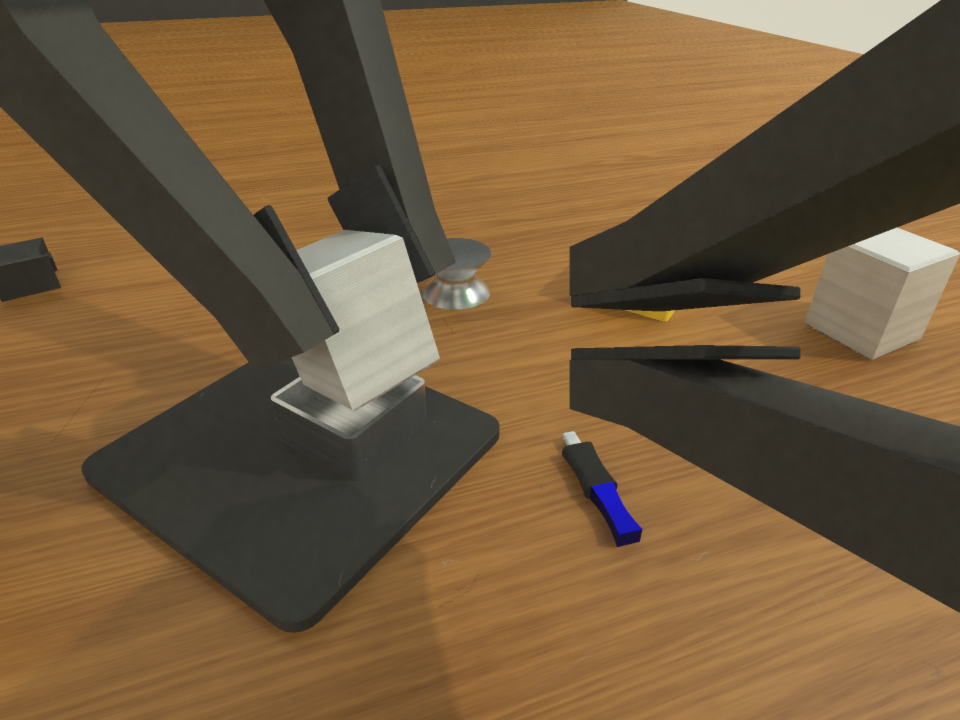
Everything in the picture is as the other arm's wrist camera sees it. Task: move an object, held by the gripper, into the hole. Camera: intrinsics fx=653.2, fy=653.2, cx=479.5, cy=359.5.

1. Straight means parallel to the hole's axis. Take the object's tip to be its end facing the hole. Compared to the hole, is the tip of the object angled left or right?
Right.
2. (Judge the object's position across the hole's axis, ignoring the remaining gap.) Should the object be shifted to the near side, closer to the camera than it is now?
No
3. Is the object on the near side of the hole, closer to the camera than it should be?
Yes
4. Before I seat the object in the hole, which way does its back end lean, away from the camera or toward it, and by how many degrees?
Away from the camera, by 11.2 degrees.
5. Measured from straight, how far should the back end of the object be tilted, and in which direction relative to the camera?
11.2°, toward the camera
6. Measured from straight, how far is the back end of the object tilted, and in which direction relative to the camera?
11.2°, away from the camera
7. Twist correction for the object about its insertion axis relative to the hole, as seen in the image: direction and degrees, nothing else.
counterclockwise 13.6°
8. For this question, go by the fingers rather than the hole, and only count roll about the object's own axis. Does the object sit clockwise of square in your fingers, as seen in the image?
Yes
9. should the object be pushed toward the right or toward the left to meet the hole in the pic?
toward the left
